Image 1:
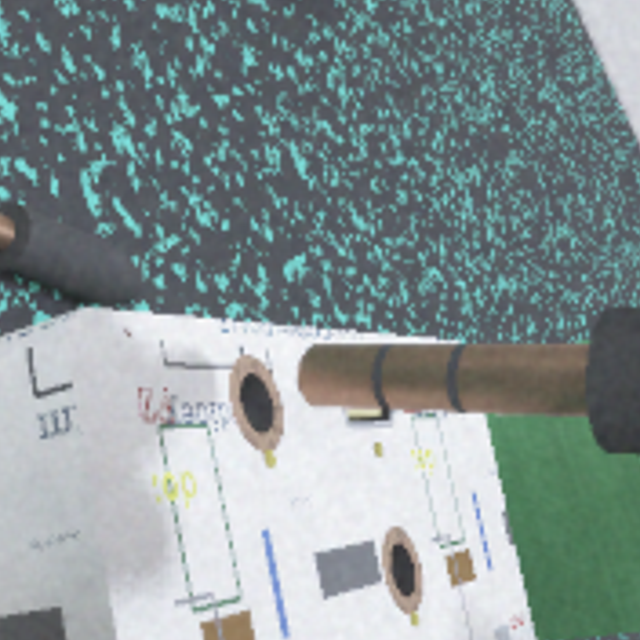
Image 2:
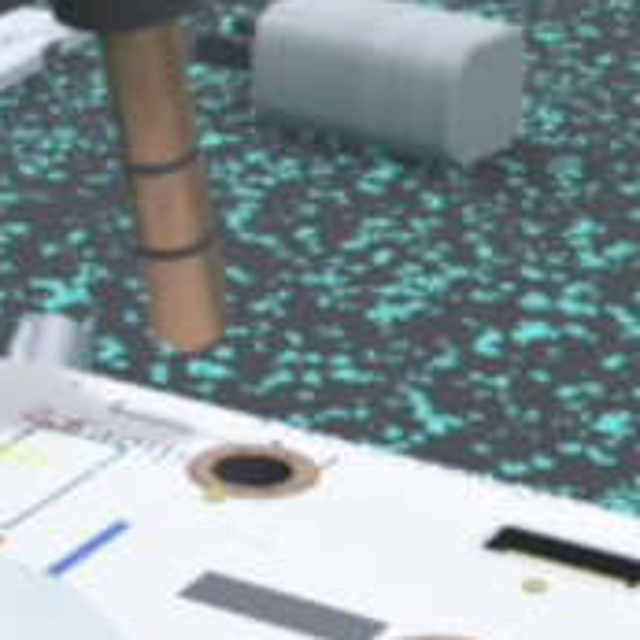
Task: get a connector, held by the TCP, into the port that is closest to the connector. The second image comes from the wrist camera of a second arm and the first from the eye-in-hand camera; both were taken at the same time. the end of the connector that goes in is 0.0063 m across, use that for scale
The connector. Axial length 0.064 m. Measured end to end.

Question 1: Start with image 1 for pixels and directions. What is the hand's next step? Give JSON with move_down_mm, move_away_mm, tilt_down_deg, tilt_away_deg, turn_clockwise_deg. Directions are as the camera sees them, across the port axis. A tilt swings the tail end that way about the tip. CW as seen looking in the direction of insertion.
{"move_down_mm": 1.4, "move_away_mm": 6.2, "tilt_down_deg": -14, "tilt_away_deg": 6, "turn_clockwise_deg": 0}
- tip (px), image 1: (307, 375)
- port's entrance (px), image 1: (257, 403)
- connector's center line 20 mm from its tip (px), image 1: (498, 378)
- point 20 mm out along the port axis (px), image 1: (425, 359)
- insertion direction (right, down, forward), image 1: [-0.78, 0.23, 0.58]
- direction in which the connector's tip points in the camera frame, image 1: [-0.76, -0.01, 0.65]
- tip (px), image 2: (193, 335)
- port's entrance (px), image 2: (252, 470)
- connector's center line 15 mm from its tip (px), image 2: (163, 172)
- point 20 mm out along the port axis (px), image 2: (263, 235)
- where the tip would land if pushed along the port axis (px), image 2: (189, 450)
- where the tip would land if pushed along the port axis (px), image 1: (225, 398)

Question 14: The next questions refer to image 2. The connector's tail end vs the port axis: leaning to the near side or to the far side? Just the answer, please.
near side

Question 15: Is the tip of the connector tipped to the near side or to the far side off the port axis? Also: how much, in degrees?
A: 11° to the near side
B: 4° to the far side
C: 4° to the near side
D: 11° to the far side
D
